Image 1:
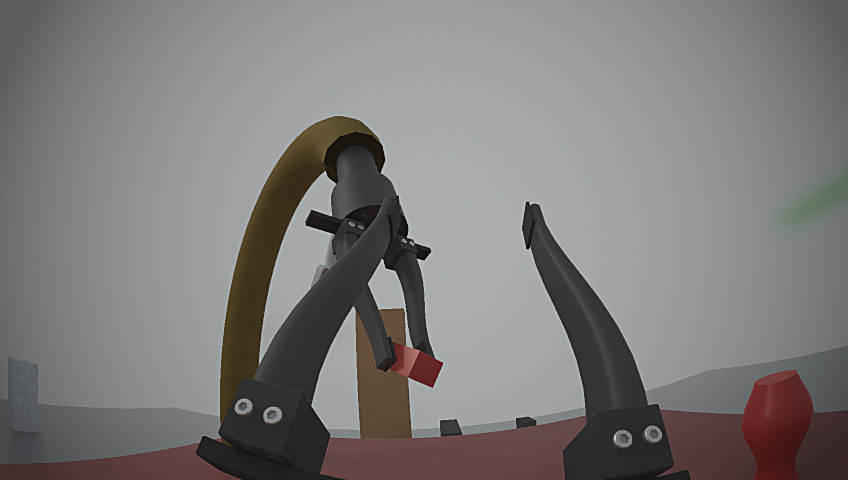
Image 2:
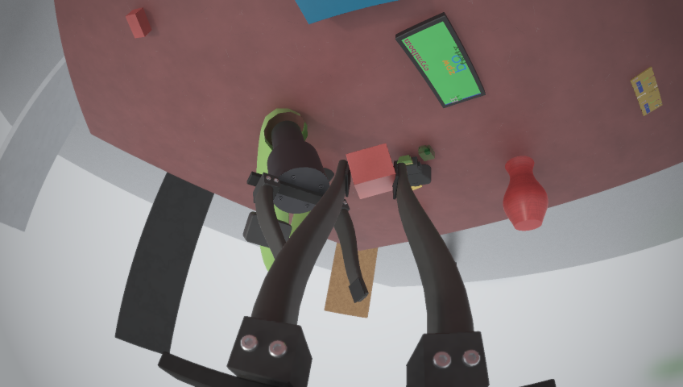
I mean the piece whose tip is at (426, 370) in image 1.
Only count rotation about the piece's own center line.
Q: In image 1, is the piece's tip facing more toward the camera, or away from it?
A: Toward
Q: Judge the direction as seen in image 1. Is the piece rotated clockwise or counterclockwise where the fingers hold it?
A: Clockwise
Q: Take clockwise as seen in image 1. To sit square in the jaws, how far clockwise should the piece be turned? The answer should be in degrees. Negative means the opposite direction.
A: -18
